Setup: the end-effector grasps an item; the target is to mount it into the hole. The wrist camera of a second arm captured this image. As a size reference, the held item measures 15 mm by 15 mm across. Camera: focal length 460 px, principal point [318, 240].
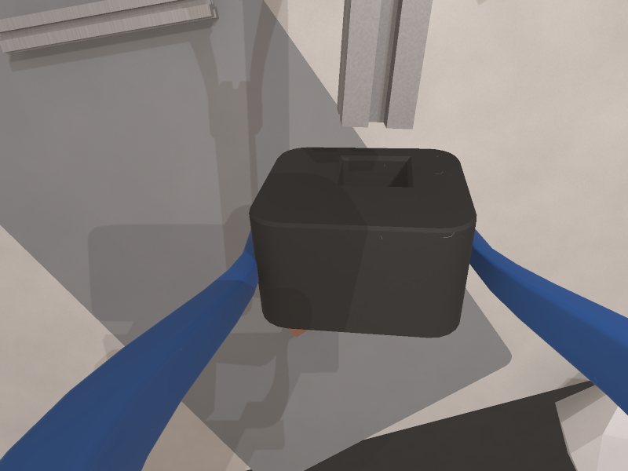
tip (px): [372, 117]
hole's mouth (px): [373, 170]
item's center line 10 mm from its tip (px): [377, 71]
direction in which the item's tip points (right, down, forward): [-0.05, 0.86, 0.51]
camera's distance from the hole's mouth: 11.1 cm
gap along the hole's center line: 12 mm
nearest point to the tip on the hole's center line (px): [375, 118]
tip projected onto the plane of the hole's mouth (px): [371, 168]

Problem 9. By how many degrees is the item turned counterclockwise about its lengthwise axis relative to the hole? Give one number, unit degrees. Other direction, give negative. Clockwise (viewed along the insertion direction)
+10

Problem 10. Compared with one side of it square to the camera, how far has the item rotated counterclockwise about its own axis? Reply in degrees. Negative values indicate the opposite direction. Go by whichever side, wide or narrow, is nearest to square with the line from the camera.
+9

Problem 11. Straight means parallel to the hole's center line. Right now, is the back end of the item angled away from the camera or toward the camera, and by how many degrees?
Away from the camera, 2 degrees

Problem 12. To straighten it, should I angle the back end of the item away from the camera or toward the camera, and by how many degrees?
Toward the camera, 2 degrees

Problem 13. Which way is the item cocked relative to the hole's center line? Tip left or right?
left

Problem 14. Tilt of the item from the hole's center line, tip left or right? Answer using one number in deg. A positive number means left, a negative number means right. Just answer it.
+5
